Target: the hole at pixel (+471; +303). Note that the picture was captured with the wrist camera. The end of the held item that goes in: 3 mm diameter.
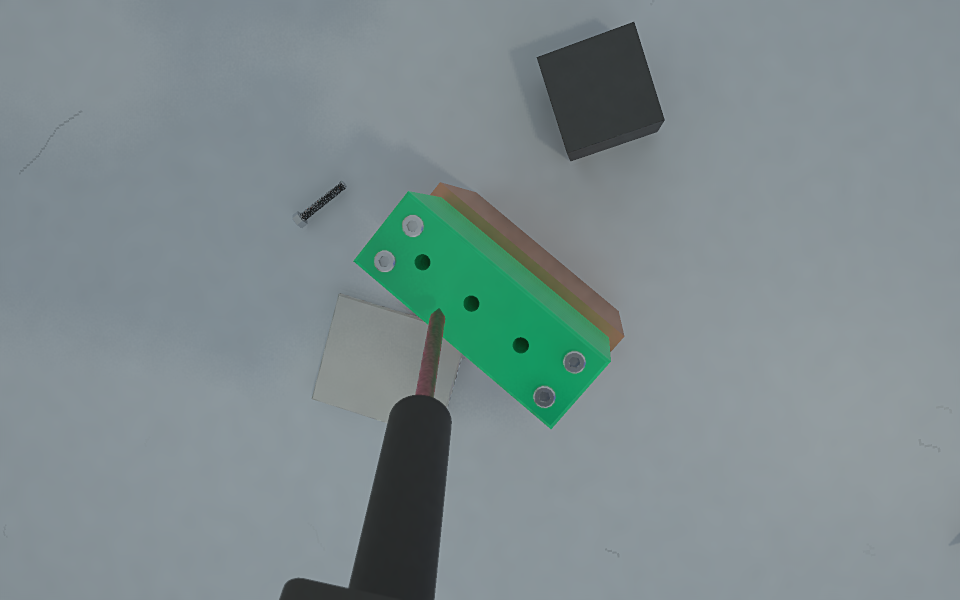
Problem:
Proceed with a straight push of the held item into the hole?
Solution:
No. Swing the held item's rear end 7° to the left and 18° toward the top of the picture, pivoting on its tip. Shift the held item 6 mm to the right and 1 mm toward the top of the picture. Then guide it straight in.

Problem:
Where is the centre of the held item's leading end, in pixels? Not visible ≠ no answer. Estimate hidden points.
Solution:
(439, 309)

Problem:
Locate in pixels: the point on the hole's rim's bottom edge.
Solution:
(471, 311)

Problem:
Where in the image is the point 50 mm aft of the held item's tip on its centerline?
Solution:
(414, 455)

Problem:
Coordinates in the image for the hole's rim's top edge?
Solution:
(471, 295)

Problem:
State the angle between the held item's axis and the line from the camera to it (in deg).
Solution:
24°

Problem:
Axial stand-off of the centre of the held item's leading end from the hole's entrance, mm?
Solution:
Can't tell exactly from nearly end-on: probably 0 to 9 mm. A look from the side would settle it.

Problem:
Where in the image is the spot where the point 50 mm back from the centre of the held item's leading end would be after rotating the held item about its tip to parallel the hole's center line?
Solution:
(365, 347)

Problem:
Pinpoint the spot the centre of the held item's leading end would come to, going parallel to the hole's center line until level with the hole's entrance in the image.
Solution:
(443, 306)
